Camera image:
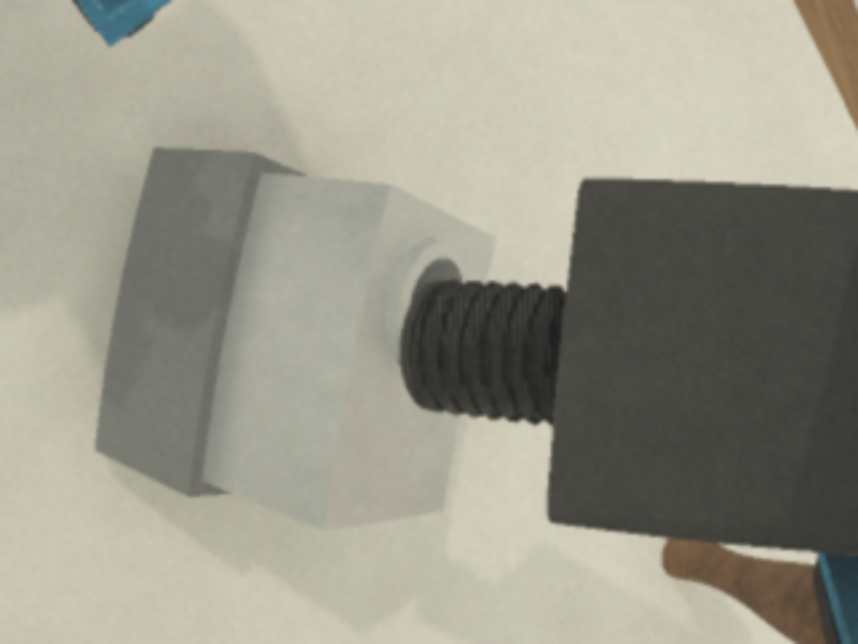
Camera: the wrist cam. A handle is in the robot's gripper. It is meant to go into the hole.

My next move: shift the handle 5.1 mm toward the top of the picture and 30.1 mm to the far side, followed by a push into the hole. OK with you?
Not yet. Swing the handle's rear end 6° toward the bottom of the picture, pivoting on its tip. Then make that move, and slide it straight in.
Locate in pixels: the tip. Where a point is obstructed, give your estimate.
(432, 345)
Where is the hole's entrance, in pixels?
(437, 308)
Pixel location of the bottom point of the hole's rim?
(428, 358)
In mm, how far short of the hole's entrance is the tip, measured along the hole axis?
19.2 mm
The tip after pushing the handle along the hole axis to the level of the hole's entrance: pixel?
(313, 319)
